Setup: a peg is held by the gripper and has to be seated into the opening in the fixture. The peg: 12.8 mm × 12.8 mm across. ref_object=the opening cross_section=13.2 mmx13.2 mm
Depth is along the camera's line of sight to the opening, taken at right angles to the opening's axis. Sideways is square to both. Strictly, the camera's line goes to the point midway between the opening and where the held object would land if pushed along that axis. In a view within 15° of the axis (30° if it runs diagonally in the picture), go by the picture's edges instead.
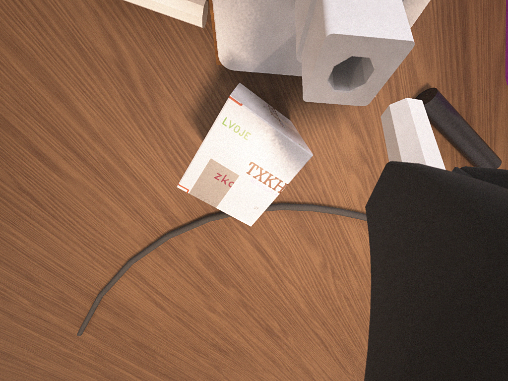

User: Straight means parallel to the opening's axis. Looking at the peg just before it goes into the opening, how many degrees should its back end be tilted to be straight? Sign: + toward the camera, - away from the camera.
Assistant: -12°
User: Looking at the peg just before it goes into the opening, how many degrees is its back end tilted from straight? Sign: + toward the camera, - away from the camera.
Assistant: +12°
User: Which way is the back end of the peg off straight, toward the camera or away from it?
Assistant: Toward the camera, by 12°.
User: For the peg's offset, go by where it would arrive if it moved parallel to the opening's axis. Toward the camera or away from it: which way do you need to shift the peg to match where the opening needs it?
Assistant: Toward
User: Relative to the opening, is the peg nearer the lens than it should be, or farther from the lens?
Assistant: Farther
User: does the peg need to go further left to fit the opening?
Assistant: yes
